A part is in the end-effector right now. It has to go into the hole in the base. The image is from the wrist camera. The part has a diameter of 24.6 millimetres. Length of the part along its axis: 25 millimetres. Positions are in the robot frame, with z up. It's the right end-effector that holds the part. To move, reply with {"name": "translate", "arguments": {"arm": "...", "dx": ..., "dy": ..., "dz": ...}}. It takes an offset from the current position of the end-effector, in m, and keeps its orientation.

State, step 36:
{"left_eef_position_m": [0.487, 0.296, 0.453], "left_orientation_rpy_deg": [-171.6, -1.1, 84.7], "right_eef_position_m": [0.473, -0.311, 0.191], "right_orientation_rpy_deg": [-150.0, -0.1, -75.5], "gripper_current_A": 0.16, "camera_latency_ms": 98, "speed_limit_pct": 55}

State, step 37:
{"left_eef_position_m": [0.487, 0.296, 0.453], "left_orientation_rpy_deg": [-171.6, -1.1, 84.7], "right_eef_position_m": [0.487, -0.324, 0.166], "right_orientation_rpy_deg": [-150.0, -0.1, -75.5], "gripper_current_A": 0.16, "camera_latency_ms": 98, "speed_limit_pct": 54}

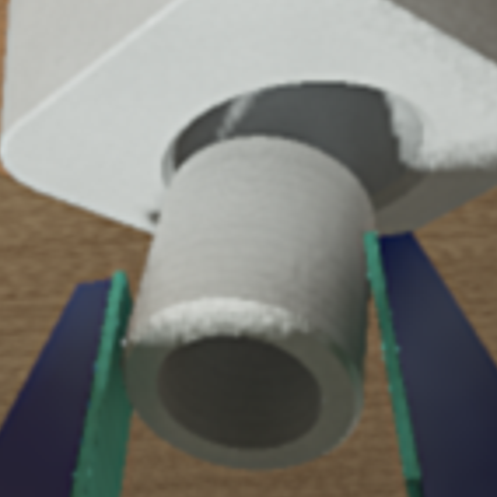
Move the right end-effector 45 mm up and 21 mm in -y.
{"name": "translate", "arguments": {"arm": "right", "dx": 0.000, "dy": -0.021, "dz": 0.045}}
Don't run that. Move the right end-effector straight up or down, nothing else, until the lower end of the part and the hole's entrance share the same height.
{"name": "translate", "arguments": {"arm": "right", "dx": 0.000, "dy": 0.000, "dz": -0.006}}
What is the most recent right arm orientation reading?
[-150.0, -0.1, -75.5]
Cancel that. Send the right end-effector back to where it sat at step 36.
{"name": "translate", "arguments": {"arm": "right", "dx": -0.014, "dy": 0.013, "dz": 0.025}}
